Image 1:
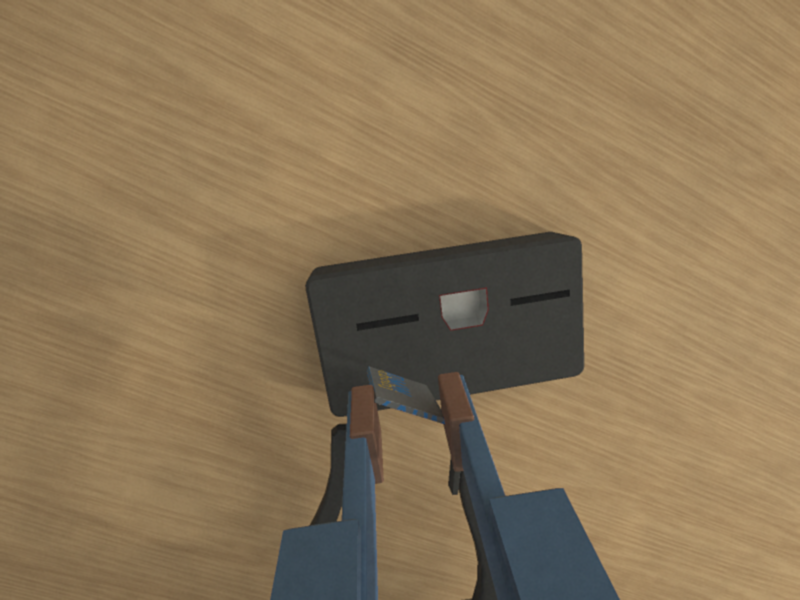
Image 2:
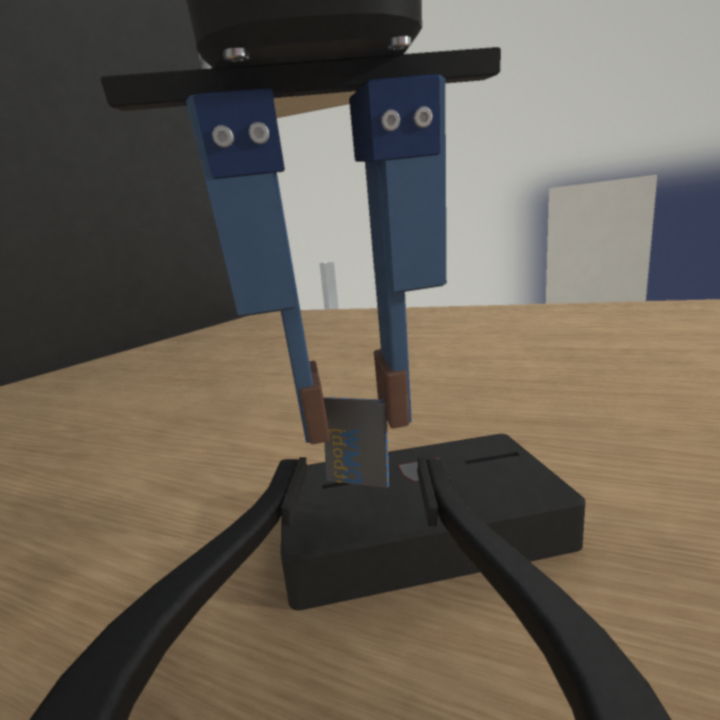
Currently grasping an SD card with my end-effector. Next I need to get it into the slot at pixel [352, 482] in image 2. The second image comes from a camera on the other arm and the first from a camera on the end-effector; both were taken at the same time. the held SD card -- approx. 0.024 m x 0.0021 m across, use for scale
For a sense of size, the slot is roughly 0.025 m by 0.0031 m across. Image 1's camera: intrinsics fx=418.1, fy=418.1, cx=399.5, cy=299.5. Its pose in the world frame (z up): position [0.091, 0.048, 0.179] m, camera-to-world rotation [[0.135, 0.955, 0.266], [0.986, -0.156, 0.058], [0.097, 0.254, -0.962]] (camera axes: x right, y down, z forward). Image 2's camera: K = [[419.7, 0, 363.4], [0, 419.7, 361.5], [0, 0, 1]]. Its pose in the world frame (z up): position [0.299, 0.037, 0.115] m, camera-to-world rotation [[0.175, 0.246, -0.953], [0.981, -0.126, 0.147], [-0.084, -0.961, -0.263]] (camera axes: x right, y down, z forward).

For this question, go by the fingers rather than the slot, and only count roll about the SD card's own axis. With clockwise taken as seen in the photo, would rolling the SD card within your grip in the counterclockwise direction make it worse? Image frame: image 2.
No
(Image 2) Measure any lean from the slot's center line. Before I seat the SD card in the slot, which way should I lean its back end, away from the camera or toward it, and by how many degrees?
Toward the camera, by 6.8 degrees.
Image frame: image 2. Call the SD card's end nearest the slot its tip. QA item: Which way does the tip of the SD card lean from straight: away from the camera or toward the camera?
The tip leans 6.8° toward the camera.
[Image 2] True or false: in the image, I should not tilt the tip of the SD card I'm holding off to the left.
True
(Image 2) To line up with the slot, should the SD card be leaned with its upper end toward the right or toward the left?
Its upper end should be leaned toward the left.
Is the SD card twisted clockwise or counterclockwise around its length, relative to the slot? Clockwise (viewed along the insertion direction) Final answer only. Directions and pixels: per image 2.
Clockwise
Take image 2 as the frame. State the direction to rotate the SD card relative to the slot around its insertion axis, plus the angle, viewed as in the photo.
counterclockwise, 29.7°
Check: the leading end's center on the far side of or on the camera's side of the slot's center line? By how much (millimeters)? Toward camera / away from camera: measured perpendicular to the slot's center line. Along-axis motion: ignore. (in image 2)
Camera's side, 19.3 mm
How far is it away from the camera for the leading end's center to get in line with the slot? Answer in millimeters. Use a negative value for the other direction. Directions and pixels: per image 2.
19.3
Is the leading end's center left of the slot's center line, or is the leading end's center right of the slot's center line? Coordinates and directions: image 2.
Right
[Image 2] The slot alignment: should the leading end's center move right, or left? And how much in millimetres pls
Left, 1.9 mm
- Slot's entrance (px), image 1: (387, 322)
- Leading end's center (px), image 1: (396, 378)
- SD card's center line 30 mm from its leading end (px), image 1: (410, 408)
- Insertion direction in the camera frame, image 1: [-0.10, -0.25, 0.96]
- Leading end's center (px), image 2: (357, 483)
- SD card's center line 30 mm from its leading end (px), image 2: (353, 404)
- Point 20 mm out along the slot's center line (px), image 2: (347, 438)
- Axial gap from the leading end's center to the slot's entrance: 10.7 mm
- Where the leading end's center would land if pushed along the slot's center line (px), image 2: (359, 508)
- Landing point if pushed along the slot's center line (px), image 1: (394, 366)
